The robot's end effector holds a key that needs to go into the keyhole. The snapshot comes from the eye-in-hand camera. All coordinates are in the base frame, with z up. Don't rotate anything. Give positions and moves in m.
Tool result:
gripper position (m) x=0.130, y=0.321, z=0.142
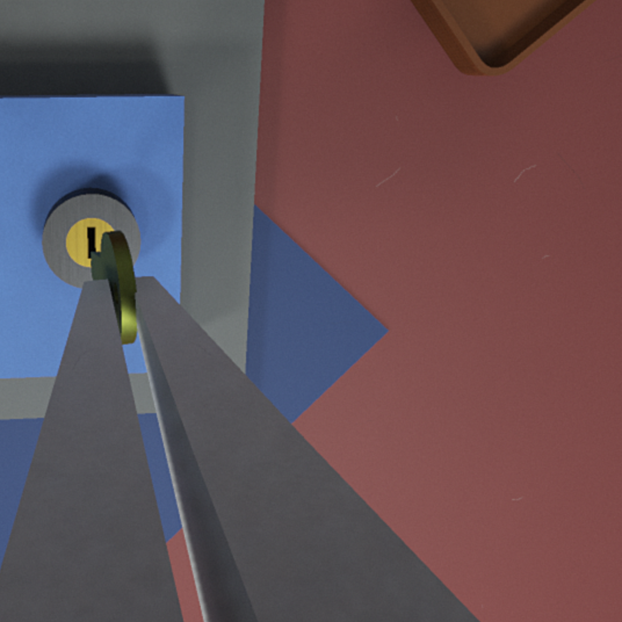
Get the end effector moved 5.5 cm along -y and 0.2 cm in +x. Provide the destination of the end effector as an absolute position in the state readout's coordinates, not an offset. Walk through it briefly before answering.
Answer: Now at x=0.130, y=0.321, z=0.142
Move by x=0.002, y=-0.055, z=0.000
x: 0.130 + 0.002 = 0.132
y: 0.321 - 0.055 = 0.266
z: 0.142 + 0.000 = 0.142
Answer: x=0.132, y=0.266, z=0.142
